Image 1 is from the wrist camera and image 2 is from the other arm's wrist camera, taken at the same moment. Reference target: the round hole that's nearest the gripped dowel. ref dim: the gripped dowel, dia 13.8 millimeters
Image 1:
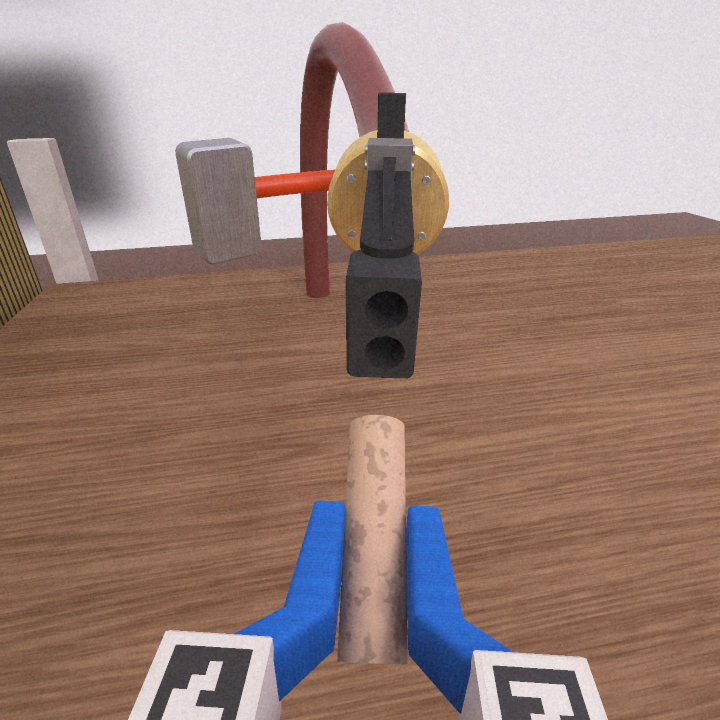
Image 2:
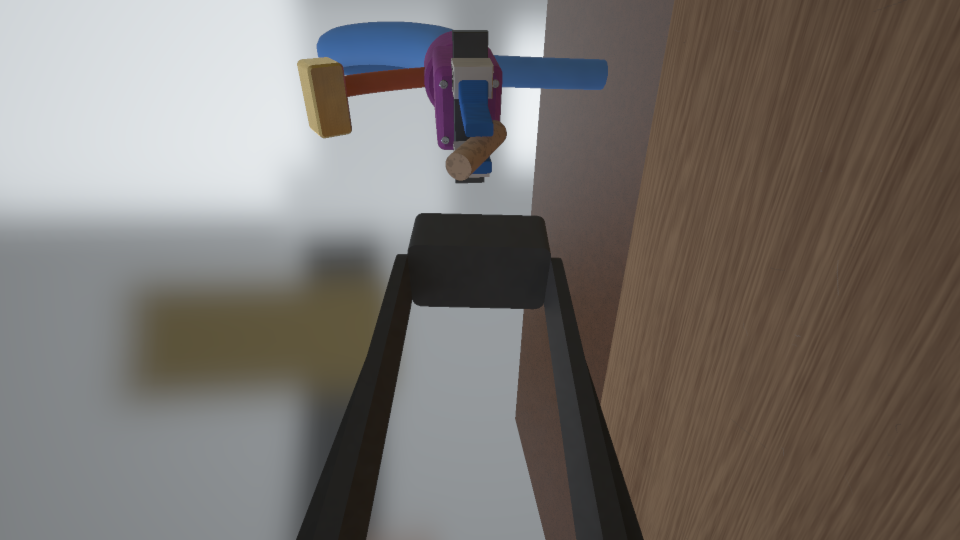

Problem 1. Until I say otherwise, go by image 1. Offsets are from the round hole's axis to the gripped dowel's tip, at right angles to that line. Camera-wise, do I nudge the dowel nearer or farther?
farther
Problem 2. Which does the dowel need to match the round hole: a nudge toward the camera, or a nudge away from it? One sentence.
It needs a nudge away from the camera.
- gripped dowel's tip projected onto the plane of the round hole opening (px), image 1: (382, 304)
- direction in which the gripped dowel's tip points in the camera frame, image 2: [-0.38, 0.56, -0.73]
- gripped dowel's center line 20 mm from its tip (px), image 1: (375, 507)
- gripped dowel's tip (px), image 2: (458, 167)
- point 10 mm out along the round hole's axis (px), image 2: (457, 231)
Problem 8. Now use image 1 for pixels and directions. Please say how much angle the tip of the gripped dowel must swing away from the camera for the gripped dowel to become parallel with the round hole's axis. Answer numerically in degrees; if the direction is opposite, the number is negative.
+22
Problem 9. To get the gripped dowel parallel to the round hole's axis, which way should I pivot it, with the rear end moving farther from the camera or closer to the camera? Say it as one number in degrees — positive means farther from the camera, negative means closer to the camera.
-22
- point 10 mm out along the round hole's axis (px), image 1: (386, 325)
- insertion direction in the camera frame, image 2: [-0.02, 0.63, -0.78]
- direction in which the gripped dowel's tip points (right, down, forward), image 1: [0.04, -0.85, 0.53]
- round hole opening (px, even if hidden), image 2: (455, 246)
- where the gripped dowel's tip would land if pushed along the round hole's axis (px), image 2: (449, 242)
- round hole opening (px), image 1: (386, 310)
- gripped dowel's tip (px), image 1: (377, 426)
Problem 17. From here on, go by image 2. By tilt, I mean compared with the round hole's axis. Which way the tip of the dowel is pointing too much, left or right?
It points too much to the left.
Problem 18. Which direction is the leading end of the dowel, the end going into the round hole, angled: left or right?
left
